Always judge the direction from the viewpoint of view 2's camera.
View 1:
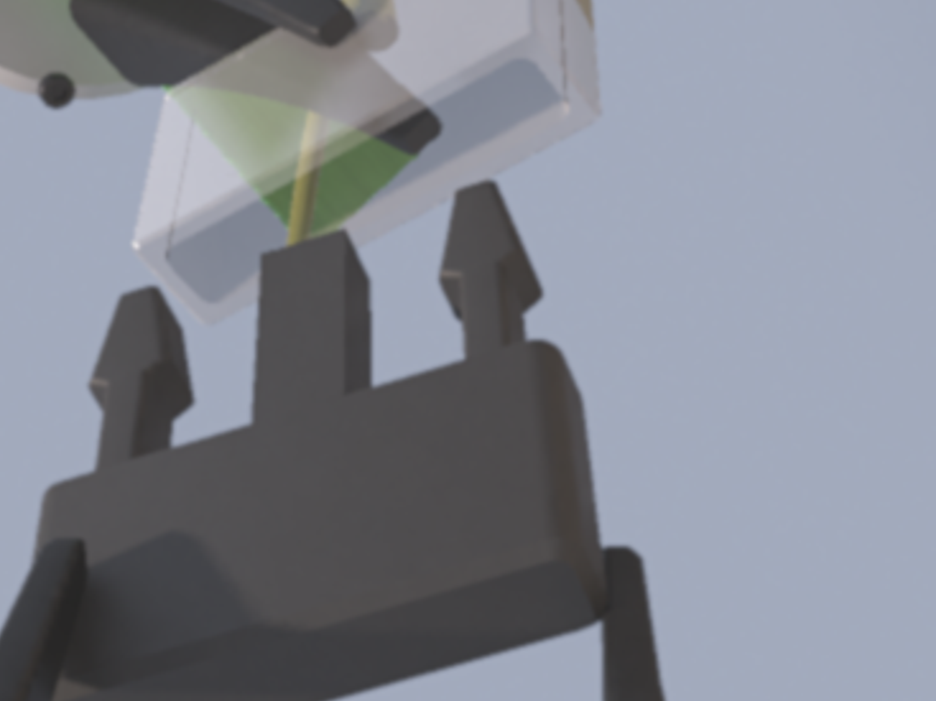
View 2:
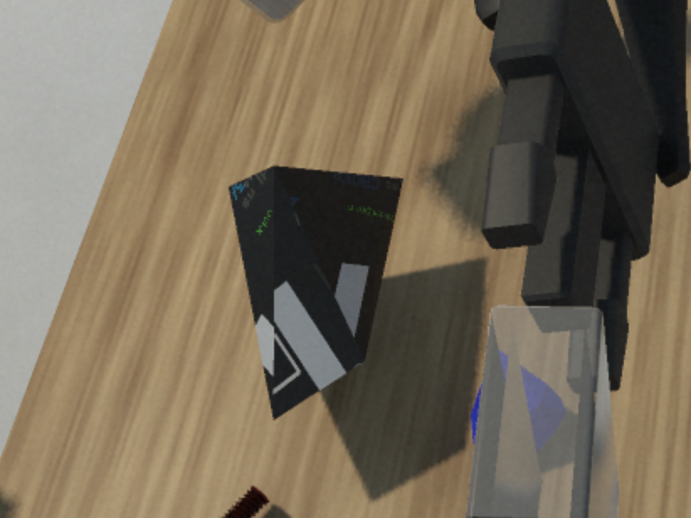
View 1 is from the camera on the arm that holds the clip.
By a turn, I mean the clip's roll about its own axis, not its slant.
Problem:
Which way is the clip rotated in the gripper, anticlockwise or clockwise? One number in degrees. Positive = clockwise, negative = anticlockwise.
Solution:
+19
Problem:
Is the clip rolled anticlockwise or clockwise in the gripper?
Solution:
Clockwise
